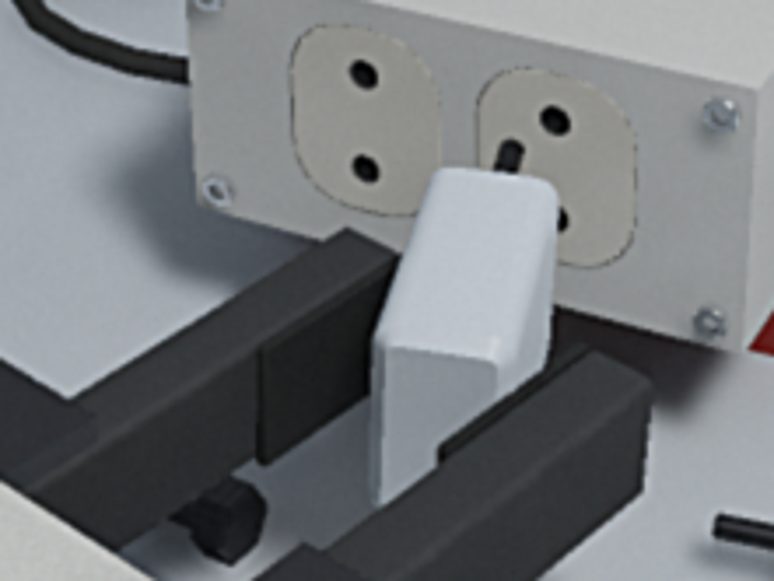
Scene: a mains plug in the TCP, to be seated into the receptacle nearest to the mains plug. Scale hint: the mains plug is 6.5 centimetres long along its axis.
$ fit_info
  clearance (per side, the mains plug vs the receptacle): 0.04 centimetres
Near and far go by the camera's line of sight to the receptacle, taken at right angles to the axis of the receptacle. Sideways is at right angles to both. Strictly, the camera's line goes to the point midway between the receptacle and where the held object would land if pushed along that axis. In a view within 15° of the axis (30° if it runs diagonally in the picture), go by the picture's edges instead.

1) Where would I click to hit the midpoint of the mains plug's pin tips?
(509, 197)
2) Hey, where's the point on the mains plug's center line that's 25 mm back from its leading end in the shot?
(483, 282)
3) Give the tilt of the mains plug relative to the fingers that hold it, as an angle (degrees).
29
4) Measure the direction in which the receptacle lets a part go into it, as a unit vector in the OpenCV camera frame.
[0.46, -0.42, 0.78]
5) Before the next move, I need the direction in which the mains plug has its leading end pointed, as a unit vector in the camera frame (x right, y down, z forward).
[0.20, -0.47, 0.86]
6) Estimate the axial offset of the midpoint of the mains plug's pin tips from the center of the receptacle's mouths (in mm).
11.4
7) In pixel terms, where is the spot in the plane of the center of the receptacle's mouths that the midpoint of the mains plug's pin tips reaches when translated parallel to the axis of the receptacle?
(538, 164)
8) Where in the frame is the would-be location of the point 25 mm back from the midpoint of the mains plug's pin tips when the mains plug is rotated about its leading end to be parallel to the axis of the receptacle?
(442, 272)
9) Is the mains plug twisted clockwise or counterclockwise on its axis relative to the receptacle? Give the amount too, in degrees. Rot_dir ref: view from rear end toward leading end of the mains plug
3 degrees clockwise
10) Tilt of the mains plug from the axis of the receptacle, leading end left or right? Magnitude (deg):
14 degrees left
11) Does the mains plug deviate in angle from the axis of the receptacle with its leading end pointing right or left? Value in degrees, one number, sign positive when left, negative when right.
14
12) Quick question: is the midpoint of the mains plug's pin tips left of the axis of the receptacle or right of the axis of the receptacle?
Left
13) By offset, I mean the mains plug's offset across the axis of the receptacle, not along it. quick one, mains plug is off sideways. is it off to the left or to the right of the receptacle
to the left
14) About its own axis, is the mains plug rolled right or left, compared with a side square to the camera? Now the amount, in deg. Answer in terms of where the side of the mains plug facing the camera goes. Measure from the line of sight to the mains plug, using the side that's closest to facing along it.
11 degrees left
